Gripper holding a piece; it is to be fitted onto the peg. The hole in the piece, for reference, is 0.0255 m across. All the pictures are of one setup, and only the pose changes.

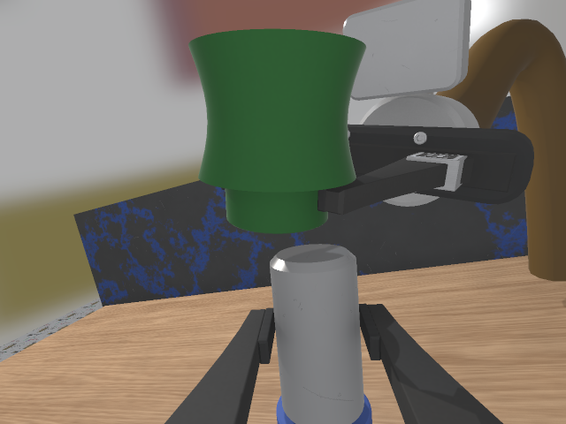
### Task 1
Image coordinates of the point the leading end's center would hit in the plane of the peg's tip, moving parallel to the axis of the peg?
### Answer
(280, 252)

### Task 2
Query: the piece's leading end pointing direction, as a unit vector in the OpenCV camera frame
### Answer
[-0.01, 0.95, 0.30]

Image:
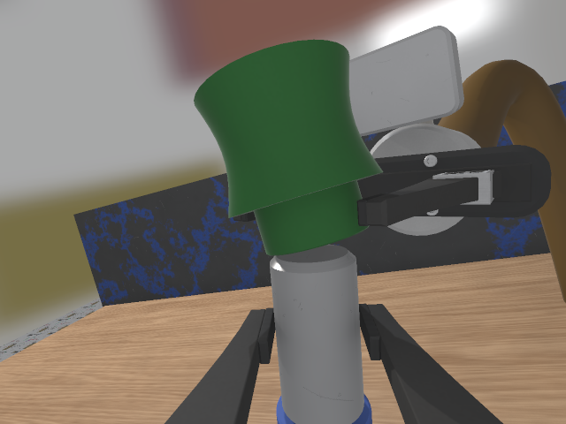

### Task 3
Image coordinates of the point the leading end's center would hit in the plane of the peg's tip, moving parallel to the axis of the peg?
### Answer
(318, 253)

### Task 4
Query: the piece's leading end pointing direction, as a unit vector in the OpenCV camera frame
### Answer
[0.28, 0.96, 0.02]
